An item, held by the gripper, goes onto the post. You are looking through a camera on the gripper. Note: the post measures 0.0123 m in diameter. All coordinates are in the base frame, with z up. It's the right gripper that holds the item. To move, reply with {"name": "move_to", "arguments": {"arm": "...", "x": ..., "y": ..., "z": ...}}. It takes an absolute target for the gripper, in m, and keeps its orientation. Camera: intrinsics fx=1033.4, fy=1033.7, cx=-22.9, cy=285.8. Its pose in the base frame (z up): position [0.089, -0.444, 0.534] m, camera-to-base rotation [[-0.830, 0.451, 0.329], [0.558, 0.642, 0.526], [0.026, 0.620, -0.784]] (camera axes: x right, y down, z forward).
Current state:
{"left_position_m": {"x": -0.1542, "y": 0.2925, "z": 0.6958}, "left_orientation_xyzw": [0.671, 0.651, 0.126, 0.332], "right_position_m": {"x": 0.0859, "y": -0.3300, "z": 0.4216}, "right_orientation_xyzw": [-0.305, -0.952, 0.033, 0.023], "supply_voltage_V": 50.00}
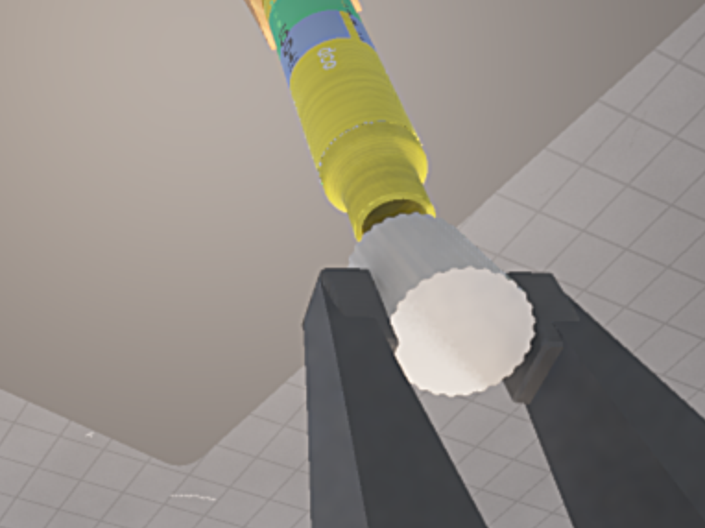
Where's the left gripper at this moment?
{"x": -0.1542, "y": 0.2925, "z": 0.6958}
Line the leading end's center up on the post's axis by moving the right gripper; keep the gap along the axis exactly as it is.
{"name": "move_to", "arguments": {"arm": "right", "x": 0.0852, "y": -0.3311, "z": 0.4217}}
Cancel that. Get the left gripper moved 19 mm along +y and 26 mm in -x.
{"name": "move_to", "arguments": {"arm": "left", "x": -0.1802, "y": 0.3115, "z": 0.6958}}
